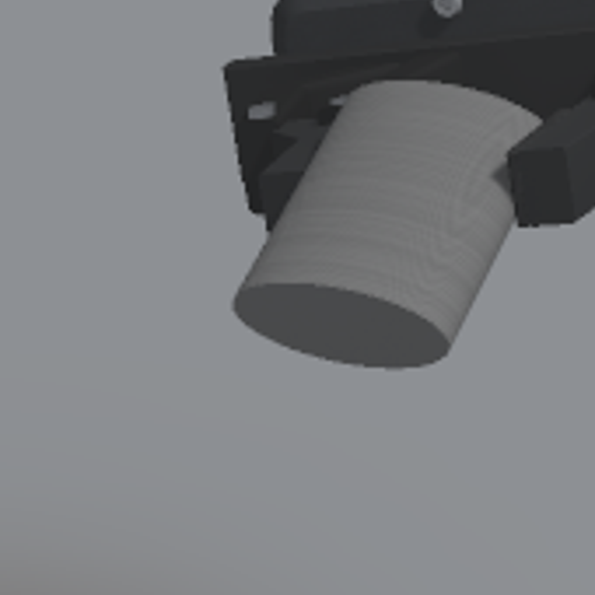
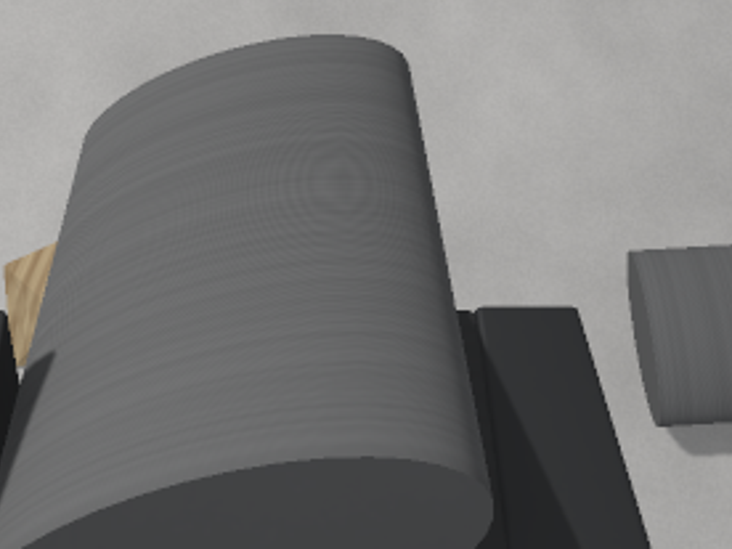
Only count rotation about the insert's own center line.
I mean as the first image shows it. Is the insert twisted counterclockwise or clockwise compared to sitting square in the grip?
Clockwise
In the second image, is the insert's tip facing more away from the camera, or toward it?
Away
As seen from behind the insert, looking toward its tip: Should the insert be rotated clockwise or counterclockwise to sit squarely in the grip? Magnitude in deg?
Clockwise, 18.1 deg
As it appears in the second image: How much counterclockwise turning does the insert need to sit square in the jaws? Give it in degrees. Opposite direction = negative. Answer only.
-18.1
